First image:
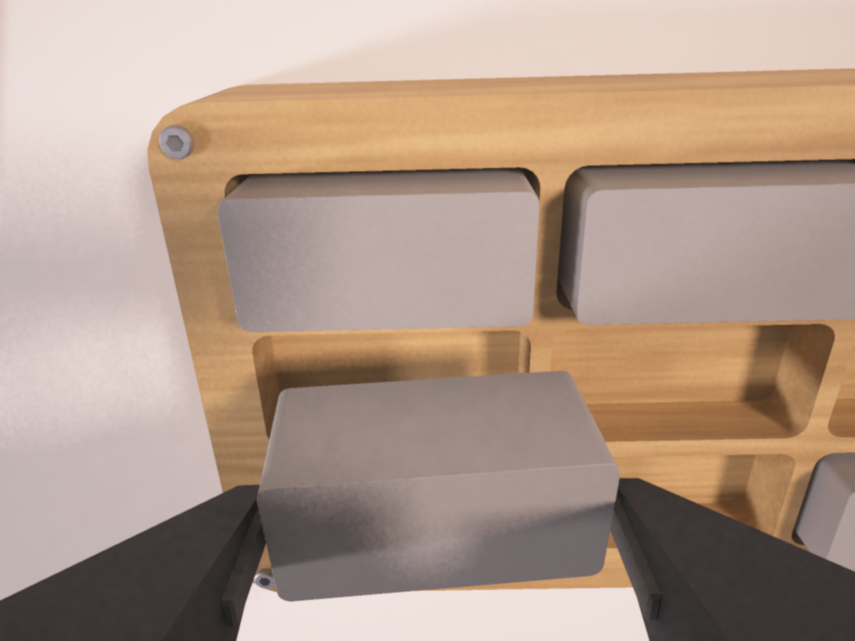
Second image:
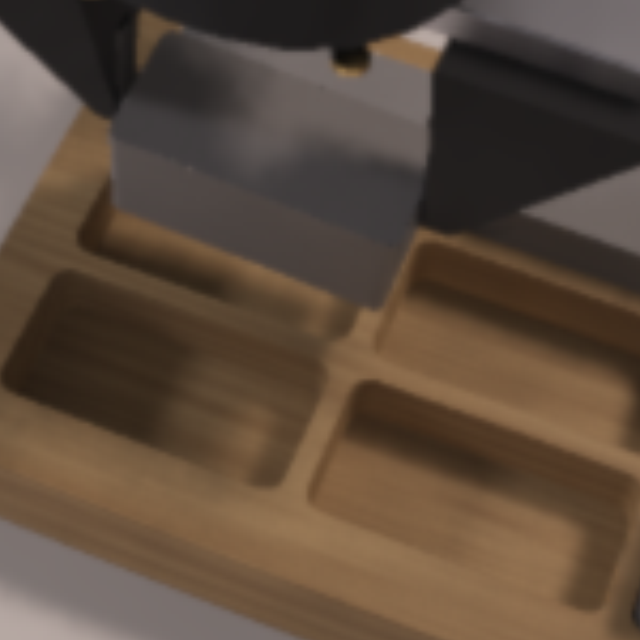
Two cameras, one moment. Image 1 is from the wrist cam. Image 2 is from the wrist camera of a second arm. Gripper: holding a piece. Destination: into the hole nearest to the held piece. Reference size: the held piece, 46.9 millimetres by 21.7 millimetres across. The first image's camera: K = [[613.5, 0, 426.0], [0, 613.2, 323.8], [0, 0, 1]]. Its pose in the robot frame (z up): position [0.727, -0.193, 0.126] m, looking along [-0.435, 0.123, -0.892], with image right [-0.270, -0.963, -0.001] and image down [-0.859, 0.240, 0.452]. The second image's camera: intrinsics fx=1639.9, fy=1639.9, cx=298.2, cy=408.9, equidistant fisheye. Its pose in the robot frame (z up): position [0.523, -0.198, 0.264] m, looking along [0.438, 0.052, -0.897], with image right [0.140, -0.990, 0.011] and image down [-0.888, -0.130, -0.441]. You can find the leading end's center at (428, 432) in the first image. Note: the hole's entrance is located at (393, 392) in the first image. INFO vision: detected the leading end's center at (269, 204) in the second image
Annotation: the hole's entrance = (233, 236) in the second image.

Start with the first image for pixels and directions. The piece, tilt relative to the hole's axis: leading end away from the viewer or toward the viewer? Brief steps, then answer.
Leading end at (428, 432)
20 mm back along its center line: (441, 525)
If it were straight, that would be at (429, 521)
The difference has a component of 4.2 px away from the viewer
At about 5.41 px/mm, that's 4.2 / 5.41 = 0.8 mm
Its rear end leans asin(0.8 / 20) = 2° that way, so its leading end points toward the viewer
=> toward
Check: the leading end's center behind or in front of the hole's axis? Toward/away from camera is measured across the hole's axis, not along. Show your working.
The first image: leading end at (428, 432), hole at (393, 392)
The second image: leading end at (269, 204), hole at (233, 236)
Let g be the gap along the axis, d the offset away from the first image's camera, and s the offset to the right in the first image
s ≈ 6.5 mm
In the first image it looks 6.2 mm out along the axis: 0.55 g + 0.83 d - 0.04 s = 6.2
In the second image it looks 4.8 mm out along the axis: 0.53 g - 0.73 d - 0.42 s = 4.8
Solving: g = 13.0 mm, d = -0.9 mm
=> in front
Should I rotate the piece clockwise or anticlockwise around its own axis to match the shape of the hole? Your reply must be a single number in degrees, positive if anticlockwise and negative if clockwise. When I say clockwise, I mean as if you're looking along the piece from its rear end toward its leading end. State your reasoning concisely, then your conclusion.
Across its leading end, its midline runs from (286, 443) to (567, 423)
Matched to the hole, that would run from (286, 443) to (567, 423)
So it's rolled about 0°
=> 0
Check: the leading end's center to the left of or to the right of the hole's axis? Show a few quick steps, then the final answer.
Leading end at (428, 432), hole at (393, 392)
Gap along the axis ≈ 13.0 mm
Pushed straight in, it lands at (428, 390)
Its miss has a component of 34.9 px to the right
Scale that way ≈ 5.39 px/mm
Offset = 34.9 / 5.39 = 6.5 mm
=> right
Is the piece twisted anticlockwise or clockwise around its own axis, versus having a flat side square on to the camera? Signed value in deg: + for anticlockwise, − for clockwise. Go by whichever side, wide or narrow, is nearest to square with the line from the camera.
-5
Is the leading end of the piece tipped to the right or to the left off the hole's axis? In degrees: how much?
5° left
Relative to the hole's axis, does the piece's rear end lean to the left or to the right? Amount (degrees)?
5° right
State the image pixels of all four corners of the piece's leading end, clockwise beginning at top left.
(277, 388), (573, 369), (561, 471), (295, 491)
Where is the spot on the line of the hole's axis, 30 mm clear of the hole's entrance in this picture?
(383, 508)
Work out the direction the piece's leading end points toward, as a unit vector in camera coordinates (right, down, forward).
[-0.08, -0.49, 0.87]
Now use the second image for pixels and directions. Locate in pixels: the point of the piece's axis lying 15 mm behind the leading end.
(275, 157)
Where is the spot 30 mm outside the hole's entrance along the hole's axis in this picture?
(229, 132)
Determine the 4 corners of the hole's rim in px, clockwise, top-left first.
(131, 135), (398, 227), (344, 346), (68, 246)
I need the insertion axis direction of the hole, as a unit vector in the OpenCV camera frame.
[-0.01, 0.44, 0.90]
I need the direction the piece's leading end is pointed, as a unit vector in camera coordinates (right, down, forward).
[-0.07, 0.37, 0.92]
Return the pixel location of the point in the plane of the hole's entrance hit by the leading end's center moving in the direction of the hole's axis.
(270, 247)
